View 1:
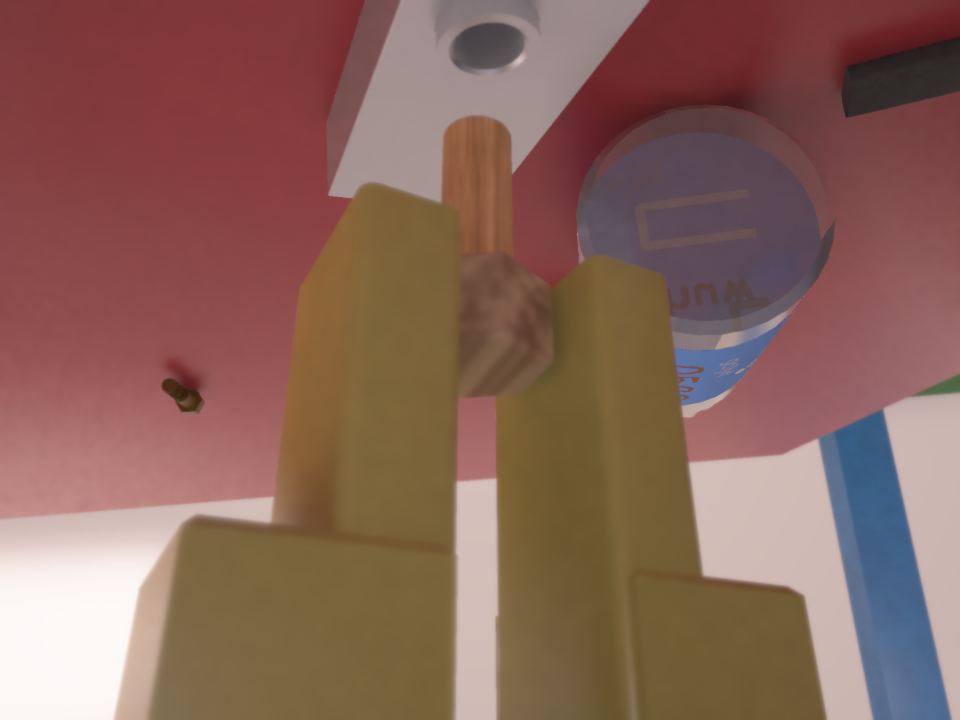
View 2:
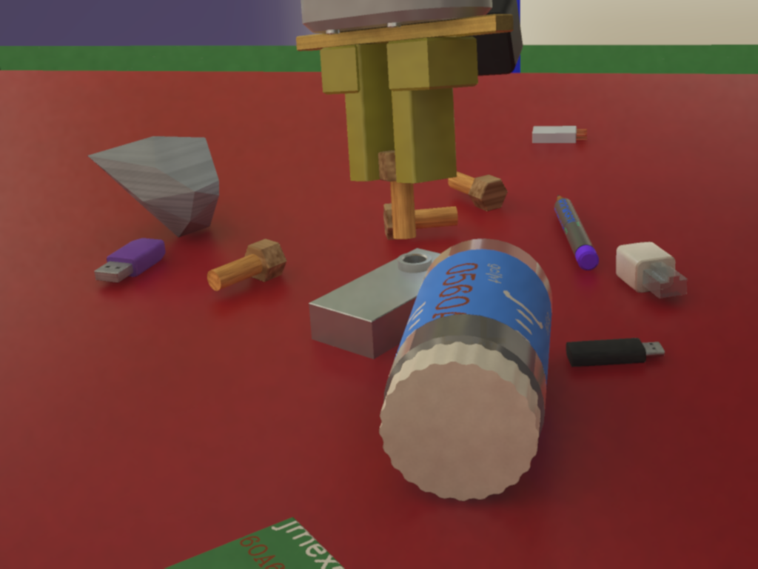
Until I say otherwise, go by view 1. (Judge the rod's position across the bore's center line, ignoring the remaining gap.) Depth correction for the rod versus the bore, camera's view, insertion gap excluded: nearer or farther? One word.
nearer
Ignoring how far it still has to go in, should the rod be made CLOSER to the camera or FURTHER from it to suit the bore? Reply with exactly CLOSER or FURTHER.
CLOSER
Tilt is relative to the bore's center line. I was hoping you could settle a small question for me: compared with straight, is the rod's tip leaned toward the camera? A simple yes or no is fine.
No
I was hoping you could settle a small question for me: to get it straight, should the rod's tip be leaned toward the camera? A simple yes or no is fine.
Yes
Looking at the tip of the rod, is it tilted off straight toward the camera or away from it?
Away
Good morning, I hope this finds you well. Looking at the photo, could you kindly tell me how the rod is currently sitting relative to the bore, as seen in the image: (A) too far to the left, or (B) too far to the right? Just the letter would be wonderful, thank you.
A
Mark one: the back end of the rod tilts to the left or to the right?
left
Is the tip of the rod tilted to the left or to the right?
The tip is tilted to the right.
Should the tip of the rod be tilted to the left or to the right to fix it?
The tip should be tilted to the left.
